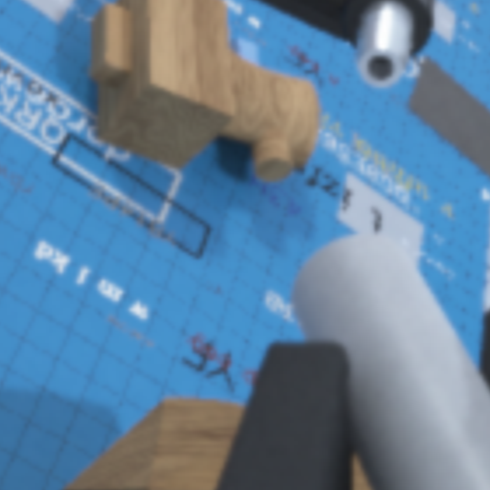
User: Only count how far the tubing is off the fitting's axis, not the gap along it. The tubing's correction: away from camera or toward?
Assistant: Toward the camera.
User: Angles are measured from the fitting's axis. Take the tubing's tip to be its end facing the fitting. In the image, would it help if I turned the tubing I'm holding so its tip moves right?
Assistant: Yes
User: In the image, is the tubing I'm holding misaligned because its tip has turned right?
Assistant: No
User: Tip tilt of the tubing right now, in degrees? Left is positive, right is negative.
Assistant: +22°
